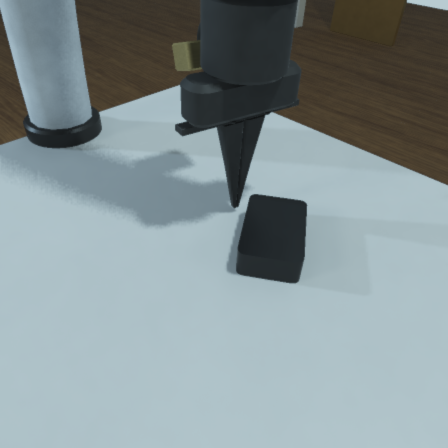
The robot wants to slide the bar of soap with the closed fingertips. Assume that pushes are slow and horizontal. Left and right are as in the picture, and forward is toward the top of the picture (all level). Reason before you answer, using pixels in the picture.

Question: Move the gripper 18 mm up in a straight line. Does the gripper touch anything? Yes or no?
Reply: Path of the gripper's tip: (234, 206) to (235, 191)
Height above the table: 5 mm to 23 mm
Nothing is in the way.
Answer: No
